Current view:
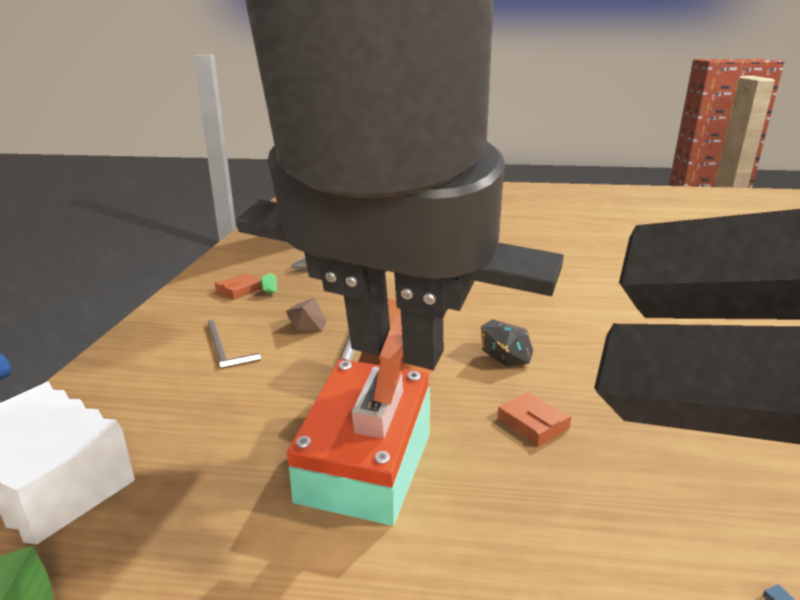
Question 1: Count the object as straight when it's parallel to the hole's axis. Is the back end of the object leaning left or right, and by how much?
Right, 10.2°
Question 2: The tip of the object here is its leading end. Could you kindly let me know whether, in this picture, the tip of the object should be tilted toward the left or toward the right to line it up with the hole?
The tip should be tilted toward the right.
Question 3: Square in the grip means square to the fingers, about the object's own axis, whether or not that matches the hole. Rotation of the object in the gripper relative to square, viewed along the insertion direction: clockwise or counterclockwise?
Counterclockwise
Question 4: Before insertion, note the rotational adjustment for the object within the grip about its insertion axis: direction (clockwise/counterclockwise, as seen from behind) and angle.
Clockwise, 8.3°
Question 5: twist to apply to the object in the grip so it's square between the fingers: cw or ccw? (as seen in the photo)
cw
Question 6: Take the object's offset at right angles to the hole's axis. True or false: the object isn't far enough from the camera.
False
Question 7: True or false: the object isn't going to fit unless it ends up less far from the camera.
True
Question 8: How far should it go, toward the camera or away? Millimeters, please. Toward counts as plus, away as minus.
+2.4 mm
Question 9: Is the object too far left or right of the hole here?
right
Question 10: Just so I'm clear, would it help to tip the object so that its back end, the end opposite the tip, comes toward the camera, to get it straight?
No
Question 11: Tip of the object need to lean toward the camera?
Yes
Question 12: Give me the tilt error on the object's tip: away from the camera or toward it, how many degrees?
Away from the camera, 9.1°
